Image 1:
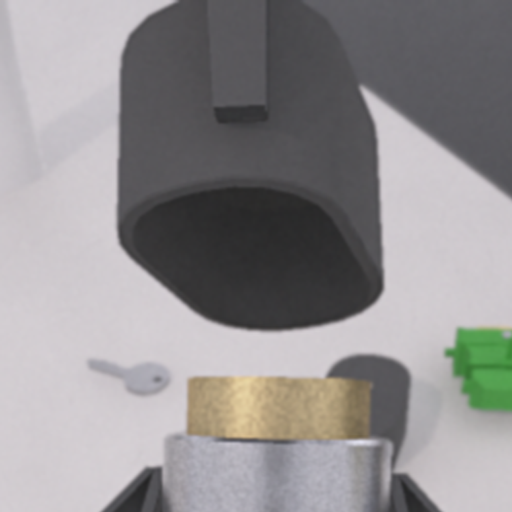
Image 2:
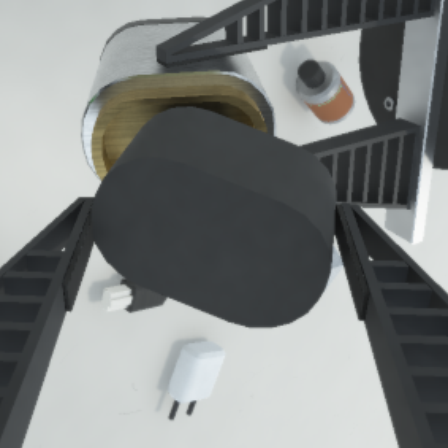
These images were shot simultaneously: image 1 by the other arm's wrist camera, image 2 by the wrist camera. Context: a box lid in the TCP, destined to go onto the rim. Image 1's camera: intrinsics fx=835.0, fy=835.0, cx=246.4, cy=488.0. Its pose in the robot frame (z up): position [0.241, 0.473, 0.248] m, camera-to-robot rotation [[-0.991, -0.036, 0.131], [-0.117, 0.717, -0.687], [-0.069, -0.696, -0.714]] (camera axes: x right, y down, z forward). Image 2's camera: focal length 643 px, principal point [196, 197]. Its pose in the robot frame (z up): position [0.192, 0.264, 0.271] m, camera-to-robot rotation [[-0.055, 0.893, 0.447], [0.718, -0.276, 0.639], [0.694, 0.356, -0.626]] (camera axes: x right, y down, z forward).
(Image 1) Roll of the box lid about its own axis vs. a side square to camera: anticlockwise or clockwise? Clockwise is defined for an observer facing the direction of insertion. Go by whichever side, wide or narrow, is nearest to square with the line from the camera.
Clockwise
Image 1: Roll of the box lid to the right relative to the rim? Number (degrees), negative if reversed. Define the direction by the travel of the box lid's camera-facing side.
-20
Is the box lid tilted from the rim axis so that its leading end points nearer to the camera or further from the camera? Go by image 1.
Nearer
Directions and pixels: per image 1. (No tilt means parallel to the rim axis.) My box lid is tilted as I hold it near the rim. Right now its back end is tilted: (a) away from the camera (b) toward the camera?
a
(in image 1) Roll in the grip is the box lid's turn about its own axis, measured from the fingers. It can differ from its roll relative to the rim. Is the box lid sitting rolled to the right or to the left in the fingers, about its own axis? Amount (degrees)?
Left, 17°
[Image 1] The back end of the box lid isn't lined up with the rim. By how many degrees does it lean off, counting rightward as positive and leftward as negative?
-2°
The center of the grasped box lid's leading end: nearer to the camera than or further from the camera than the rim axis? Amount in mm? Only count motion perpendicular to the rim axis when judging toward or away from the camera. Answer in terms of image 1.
Nearer, 11.0 mm
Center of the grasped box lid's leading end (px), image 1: [259, 270]
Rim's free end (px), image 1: [278, 383]
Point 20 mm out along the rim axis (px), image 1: [282, 256]
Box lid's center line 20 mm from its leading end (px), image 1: [258, 146]
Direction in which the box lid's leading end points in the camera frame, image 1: [0.01, 0.98, -0.20]
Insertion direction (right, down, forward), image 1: [-0.02, 1.00, 0.09]
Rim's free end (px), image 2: [180, 149]
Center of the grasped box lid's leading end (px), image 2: [230, 185]
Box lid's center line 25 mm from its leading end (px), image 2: [207, 245]
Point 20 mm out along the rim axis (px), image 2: [182, 183]
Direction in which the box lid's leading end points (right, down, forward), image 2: [0.23, -0.49, 0.84]
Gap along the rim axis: 15.9 mm
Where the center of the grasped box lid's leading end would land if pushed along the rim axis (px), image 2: [224, 158]
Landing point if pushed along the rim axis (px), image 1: [257, 379]
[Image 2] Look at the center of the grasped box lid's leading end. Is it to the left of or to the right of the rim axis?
Right
